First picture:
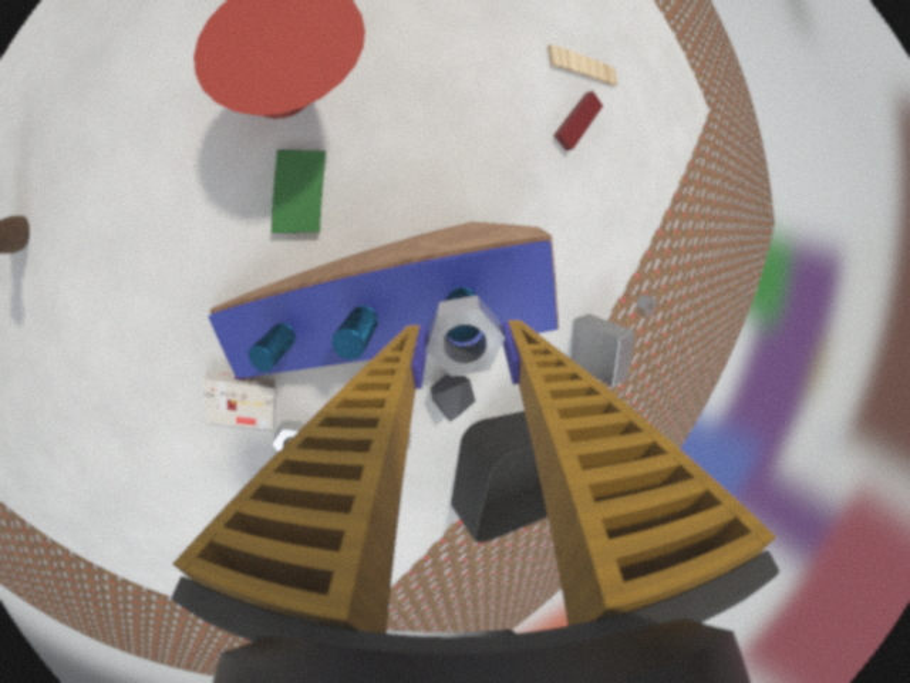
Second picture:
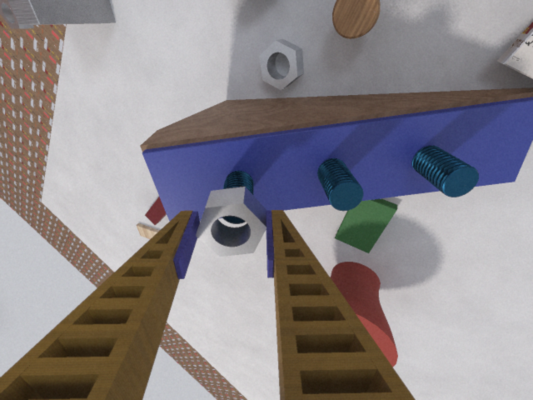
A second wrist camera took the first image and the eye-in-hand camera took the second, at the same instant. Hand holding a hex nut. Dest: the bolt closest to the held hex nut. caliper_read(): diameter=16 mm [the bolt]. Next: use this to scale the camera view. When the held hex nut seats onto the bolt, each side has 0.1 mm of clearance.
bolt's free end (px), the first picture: (462, 326)
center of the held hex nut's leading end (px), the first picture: (464, 328)
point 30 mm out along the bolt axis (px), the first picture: (462, 366)
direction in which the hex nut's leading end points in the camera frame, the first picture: [0.00, -0.44, 0.90]
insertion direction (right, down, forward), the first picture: [0.02, -0.44, 0.90]
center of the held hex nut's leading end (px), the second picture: (233, 213)
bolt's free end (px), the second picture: (235, 211)
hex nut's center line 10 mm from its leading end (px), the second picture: (231, 226)
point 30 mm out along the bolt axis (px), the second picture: (230, 258)
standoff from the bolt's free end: 1.4 mm
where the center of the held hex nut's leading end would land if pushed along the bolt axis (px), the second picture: (234, 211)
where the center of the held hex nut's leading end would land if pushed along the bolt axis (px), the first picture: (464, 326)
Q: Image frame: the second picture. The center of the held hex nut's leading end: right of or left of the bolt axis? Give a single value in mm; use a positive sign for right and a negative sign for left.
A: -0.8
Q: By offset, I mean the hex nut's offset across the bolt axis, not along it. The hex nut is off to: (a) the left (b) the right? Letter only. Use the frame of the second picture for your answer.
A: a
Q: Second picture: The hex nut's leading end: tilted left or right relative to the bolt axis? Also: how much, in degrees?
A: 0.9° right
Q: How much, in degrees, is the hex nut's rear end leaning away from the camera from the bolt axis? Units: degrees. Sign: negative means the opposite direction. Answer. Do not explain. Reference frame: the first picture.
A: 0.0
